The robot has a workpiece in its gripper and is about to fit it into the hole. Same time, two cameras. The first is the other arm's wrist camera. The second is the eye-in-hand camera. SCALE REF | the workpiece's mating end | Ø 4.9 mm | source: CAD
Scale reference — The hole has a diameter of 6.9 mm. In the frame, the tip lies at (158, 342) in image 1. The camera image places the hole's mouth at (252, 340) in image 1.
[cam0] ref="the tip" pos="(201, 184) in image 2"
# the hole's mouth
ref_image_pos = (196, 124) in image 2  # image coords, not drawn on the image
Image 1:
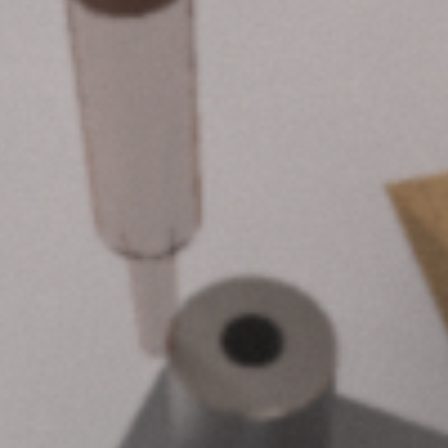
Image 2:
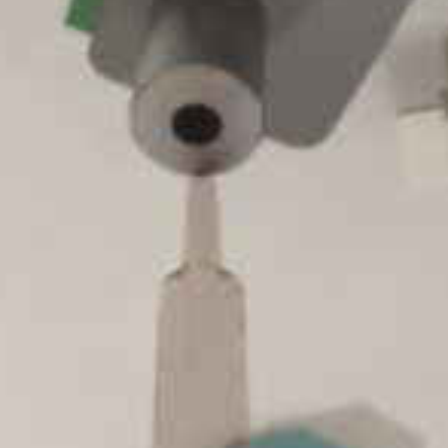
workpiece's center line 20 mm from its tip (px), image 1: (148, 223)
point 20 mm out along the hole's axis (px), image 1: (254, 213)
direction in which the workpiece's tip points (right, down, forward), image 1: [0.06, 0.72, 0.69]
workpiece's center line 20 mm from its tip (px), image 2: (201, 288)
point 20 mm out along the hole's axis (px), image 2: (186, 224)
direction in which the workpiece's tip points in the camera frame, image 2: [0.02, -0.60, 0.80]
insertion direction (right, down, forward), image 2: [0.07, -0.60, 0.80]
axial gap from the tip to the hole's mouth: 0.3 mm
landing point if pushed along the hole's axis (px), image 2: (202, 183)
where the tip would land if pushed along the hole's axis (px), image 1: (158, 343)

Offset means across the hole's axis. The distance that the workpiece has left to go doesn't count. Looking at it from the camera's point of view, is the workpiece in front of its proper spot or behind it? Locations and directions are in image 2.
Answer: behind

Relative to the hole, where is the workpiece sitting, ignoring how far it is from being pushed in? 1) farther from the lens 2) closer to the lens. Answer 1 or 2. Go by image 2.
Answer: 1

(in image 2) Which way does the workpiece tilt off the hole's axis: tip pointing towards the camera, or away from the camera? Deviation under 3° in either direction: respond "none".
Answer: none

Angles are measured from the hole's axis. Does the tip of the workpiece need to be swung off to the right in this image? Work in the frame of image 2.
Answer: Yes.

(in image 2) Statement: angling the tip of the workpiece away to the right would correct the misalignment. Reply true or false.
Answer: true

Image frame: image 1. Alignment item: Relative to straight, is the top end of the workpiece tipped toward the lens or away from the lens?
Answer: The top end is tipped 3° toward the lens.
